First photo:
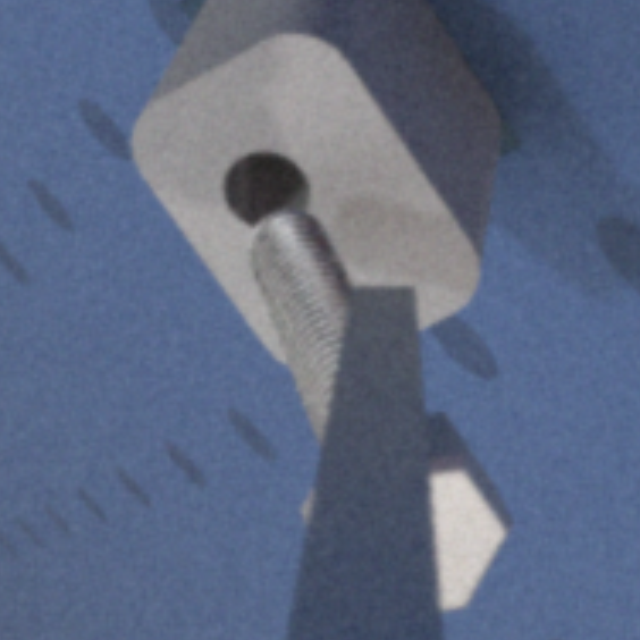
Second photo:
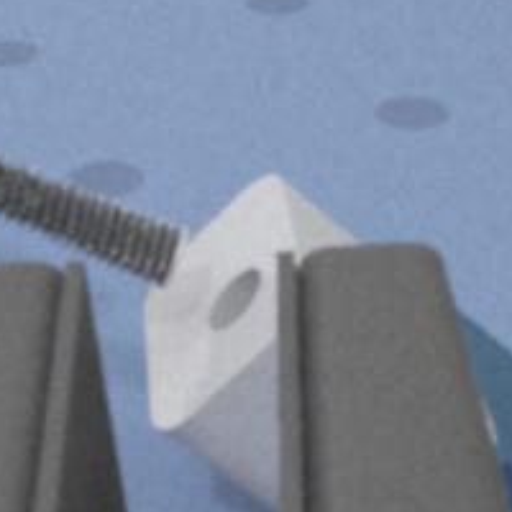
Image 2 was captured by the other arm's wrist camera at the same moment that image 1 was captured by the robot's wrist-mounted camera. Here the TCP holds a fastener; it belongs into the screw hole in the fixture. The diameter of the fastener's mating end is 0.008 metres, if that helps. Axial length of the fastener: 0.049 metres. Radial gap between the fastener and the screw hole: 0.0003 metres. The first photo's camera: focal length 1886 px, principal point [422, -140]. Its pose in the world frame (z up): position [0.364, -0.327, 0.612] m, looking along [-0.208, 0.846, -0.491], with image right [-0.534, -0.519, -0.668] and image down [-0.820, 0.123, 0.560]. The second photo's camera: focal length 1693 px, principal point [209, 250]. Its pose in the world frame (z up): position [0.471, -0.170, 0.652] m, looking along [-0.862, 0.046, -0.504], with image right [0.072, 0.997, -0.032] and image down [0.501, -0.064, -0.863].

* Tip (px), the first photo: [287, 245]
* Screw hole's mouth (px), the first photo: [266, 191]
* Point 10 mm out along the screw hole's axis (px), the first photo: [246, 242]
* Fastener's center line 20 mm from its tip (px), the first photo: [332, 348]
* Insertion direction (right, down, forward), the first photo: [0.11, -0.31, 0.94]
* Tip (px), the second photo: [176, 260]
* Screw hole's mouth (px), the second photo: [234, 299]
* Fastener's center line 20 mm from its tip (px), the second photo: [13, 193]
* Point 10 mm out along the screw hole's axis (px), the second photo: [170, 249]
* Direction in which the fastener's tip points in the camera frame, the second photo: [0.92, 0.38, 0.13]
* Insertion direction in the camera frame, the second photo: [0.72, 0.57, 0.39]
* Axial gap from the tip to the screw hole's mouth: 7.2 mm
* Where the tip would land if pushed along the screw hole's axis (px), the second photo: [221, 295]
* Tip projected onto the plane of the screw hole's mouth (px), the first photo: [300, 208]
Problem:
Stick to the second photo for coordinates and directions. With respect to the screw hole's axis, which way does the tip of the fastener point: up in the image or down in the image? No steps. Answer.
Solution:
Up
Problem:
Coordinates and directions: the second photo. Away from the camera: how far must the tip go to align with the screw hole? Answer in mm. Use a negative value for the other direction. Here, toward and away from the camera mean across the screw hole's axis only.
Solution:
-3.6
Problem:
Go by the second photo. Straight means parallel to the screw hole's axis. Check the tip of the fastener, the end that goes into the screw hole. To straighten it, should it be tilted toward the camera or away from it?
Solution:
Away from it
